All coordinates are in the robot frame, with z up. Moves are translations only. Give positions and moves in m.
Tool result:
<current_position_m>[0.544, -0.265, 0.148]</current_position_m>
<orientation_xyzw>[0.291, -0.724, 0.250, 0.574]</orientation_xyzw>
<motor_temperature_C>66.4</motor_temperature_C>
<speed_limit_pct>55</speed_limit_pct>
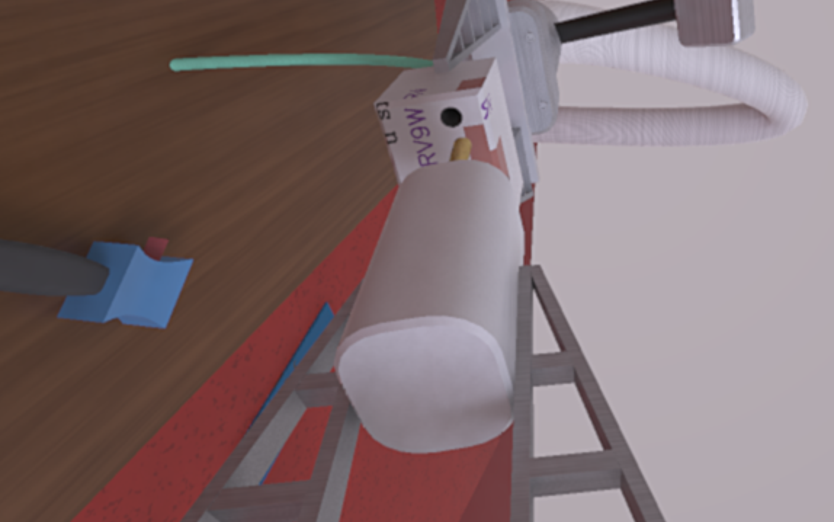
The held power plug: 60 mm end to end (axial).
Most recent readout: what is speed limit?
55%
